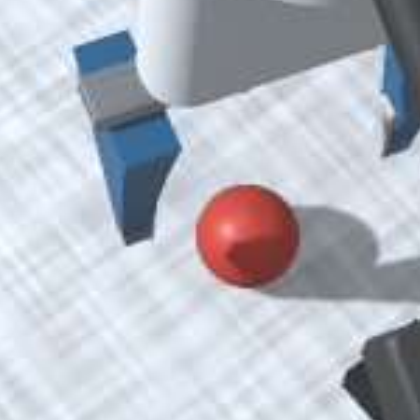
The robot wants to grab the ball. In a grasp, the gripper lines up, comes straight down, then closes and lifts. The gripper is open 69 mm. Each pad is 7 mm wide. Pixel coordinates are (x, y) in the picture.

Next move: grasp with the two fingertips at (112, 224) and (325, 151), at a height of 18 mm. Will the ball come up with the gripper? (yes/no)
no
